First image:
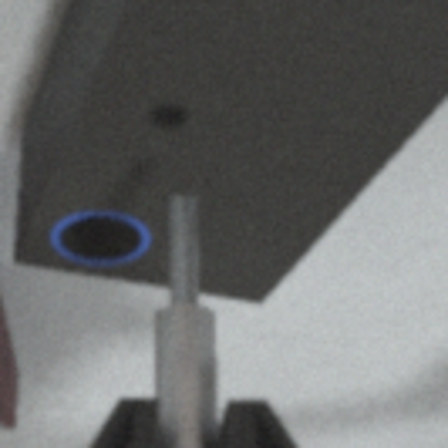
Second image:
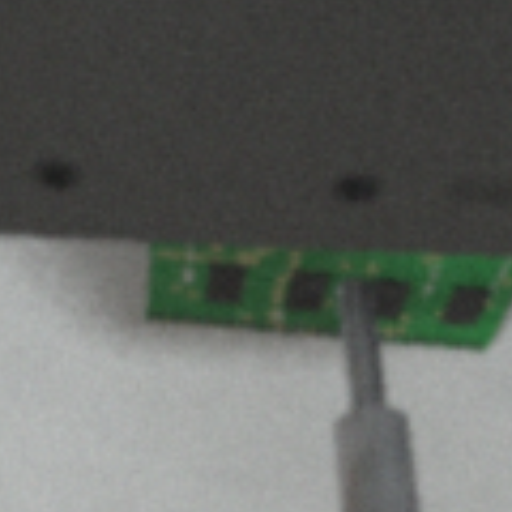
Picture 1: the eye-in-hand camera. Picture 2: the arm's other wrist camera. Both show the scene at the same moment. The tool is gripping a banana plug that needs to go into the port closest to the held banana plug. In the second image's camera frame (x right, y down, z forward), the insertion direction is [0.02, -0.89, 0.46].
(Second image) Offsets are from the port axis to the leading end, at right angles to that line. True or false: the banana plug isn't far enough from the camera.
True
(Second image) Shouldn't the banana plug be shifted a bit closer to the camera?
No
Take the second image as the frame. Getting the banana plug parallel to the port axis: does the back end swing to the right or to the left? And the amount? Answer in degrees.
left, 5°
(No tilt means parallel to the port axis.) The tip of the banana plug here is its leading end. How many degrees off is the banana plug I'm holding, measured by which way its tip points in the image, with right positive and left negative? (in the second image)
-5°
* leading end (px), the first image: (183, 198)
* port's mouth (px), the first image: (168, 116)
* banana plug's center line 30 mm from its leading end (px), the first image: (186, 400)
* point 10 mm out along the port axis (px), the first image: (170, 171)
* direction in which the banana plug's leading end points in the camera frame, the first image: [0.01, -0.92, 0.39]
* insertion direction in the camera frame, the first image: [0.00, -0.88, 0.48]
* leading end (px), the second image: (355, 283)
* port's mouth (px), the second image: (356, 188)
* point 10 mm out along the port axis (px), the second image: (356, 259)
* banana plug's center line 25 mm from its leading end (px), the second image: (377, 484)
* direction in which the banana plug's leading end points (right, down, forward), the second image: [-0.07, -0.88, 0.47]
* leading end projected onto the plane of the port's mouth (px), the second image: (355, 179)
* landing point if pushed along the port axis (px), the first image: (180, 117)
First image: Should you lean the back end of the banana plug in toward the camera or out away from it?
toward
